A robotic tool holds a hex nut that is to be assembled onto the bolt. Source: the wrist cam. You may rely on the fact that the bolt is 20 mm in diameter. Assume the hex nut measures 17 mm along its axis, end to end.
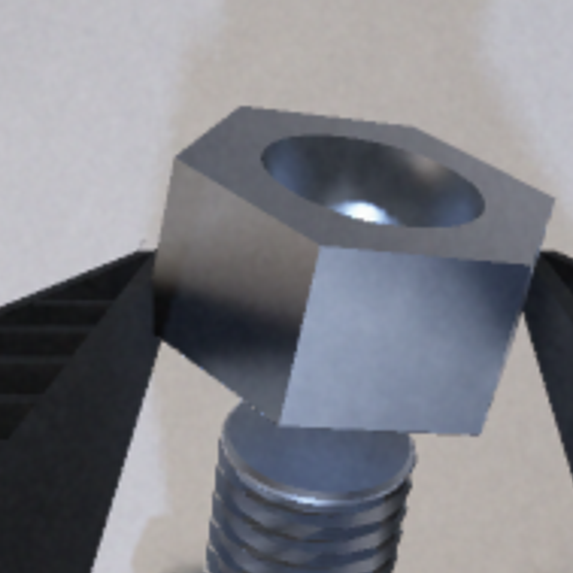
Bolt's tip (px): [319, 435]
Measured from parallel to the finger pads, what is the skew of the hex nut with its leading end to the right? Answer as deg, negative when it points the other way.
-12
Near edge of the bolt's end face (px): [311, 490]
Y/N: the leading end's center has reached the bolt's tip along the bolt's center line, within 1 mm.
No
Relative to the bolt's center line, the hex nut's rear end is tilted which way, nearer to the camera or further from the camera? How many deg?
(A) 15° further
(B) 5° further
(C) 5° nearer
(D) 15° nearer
B
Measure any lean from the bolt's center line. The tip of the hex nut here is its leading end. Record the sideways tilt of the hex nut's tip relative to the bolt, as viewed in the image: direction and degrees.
Left, 4°
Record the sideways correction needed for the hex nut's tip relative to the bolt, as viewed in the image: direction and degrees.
Right, 4°
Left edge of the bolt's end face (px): [229, 421]
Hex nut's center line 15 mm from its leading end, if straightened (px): [355, 201]
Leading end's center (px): [334, 342]
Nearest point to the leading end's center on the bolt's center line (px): [333, 342]
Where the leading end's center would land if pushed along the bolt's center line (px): [319, 434]
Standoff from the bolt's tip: 10.8 mm
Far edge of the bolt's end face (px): [327, 385]
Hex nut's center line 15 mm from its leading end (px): [368, 198]
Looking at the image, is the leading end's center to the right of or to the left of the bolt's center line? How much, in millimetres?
0.0 mm
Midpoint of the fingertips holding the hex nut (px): [346, 275]
